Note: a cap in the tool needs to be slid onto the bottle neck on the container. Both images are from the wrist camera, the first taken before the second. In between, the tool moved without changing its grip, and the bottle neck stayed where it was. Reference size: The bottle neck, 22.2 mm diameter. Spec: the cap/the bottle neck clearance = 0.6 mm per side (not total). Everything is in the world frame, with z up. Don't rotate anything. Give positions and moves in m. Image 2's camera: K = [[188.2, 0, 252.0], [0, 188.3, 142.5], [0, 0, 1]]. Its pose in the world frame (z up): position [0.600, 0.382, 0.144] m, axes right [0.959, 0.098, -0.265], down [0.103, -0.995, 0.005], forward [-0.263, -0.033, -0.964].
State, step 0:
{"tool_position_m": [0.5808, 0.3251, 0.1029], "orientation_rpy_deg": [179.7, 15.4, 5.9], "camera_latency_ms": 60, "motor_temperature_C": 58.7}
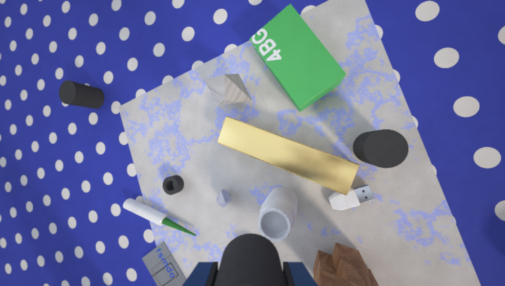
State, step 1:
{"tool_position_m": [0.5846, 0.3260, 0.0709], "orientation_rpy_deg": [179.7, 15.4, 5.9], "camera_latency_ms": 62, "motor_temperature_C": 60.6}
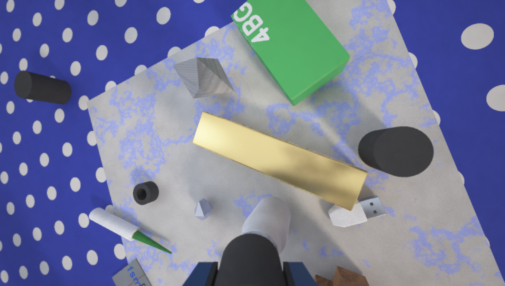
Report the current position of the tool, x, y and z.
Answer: [0.5846, 0.3260, 0.0709]
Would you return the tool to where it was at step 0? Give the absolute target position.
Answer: [0.5808, 0.3251, 0.1029]
